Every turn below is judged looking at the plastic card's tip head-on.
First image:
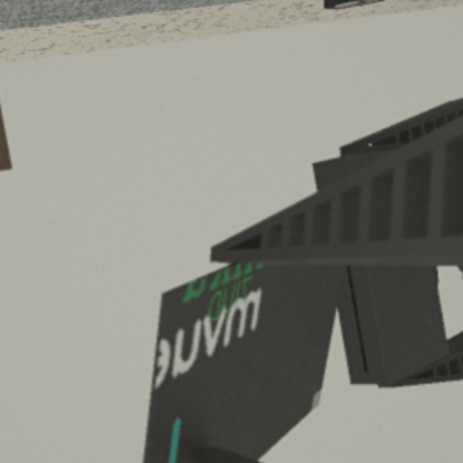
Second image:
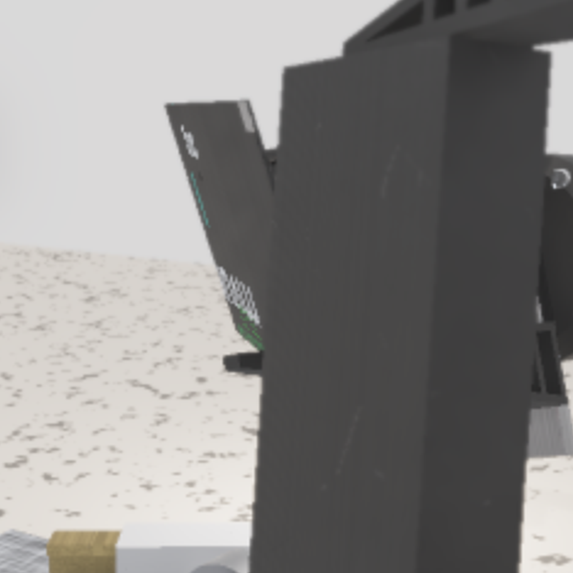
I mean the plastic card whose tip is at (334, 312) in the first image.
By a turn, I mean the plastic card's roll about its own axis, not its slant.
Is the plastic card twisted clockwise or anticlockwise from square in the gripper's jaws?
Anticlockwise

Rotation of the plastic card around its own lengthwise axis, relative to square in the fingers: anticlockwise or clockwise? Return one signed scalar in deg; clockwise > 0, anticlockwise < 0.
-13
